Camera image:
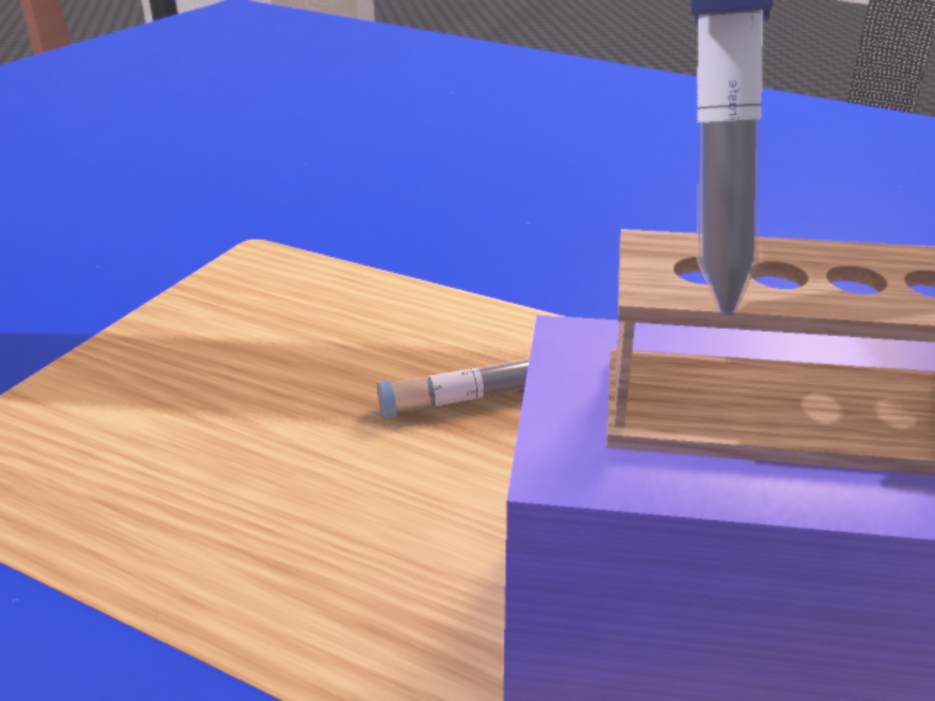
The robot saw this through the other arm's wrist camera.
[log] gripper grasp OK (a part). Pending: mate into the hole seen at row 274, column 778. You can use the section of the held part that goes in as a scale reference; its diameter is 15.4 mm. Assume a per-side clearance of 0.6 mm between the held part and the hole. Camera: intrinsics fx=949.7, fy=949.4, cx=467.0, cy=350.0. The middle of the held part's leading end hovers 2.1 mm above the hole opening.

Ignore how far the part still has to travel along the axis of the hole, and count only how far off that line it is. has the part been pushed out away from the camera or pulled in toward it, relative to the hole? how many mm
pulled in toward the camera, 30 mm
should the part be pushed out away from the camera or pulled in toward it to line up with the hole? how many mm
pushed out away from the camera, 30 mm
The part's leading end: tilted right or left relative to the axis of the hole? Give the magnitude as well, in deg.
Right, 8.9 degrees
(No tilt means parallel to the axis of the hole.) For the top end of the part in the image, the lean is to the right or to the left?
left
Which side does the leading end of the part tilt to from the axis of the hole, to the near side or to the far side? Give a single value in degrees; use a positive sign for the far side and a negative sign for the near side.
-19.2
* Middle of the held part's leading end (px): [727, 314]
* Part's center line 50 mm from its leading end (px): [729, 121]
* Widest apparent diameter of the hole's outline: 60 px
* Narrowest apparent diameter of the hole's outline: 27 px
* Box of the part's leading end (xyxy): [720, 312, 735, 315]
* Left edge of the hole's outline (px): [749, 270]
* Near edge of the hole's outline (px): [776, 288]
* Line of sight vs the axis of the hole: 62.5 degrees
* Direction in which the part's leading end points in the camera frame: [0.05, 0.98, 0.21]
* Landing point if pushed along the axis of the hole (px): [726, 320]
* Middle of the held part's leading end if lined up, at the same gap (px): [779, 268]
